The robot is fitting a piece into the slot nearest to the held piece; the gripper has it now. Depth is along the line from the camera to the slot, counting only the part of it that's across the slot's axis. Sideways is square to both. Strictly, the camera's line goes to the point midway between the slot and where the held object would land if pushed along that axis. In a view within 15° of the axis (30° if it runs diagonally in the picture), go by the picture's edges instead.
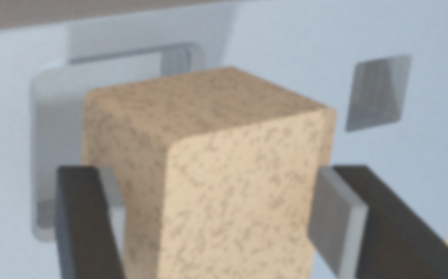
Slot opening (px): (119, 143)
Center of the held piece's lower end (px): (157, 161)
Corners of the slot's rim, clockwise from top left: (39, 74), (197, 50), (186, 202), (40, 236)
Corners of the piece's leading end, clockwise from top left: (83, 89), (237, 64), (219, 221), (76, 260)
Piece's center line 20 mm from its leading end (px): (233, 210)
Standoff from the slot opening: 12 mm
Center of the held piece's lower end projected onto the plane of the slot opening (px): (125, 137)
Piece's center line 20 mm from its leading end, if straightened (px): (225, 212)

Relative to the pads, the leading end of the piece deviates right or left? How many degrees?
Left, 25°

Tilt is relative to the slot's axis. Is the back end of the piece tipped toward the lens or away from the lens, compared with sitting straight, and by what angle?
Away from the lens, 3°

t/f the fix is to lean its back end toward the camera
true

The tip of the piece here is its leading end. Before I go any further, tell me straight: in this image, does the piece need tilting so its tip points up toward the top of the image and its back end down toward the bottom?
Yes

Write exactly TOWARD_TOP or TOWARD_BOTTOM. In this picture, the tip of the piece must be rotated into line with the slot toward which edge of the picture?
TOWARD_TOP

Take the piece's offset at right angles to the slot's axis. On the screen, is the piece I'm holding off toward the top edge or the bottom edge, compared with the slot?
top

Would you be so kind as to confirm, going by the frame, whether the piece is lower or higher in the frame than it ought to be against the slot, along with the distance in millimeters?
Higher, 2 mm

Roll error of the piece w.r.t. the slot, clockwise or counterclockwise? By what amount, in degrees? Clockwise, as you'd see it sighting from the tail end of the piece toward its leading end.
Clockwise, 2°
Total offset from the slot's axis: 2 mm
